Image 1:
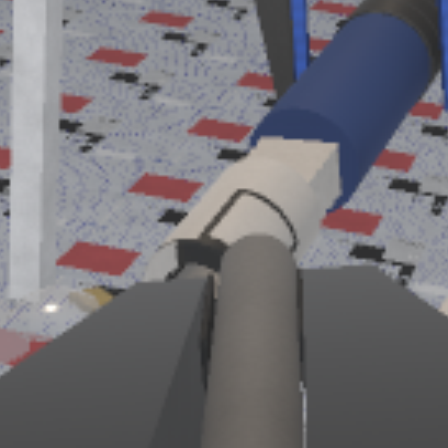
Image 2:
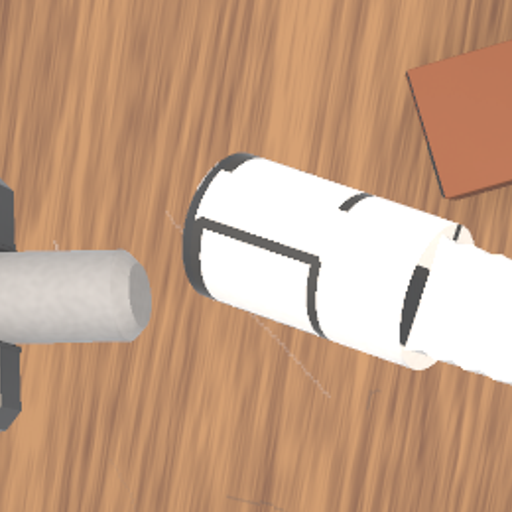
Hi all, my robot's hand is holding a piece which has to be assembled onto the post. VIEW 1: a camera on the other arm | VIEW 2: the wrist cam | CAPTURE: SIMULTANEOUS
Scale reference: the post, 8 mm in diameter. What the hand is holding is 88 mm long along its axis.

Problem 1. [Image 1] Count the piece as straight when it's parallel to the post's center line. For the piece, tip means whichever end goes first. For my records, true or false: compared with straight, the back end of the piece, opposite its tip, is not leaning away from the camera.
True
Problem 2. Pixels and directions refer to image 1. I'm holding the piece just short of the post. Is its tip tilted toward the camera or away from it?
Away from the camera.
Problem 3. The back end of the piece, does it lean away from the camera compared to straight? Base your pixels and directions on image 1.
No
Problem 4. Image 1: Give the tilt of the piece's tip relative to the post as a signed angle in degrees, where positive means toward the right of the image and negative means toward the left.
-18.8°
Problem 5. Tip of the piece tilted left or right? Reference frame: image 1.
Left
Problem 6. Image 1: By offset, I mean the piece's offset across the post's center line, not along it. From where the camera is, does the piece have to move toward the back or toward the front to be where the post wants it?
front
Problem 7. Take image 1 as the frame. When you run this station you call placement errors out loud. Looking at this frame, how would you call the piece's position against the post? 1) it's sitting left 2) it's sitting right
1
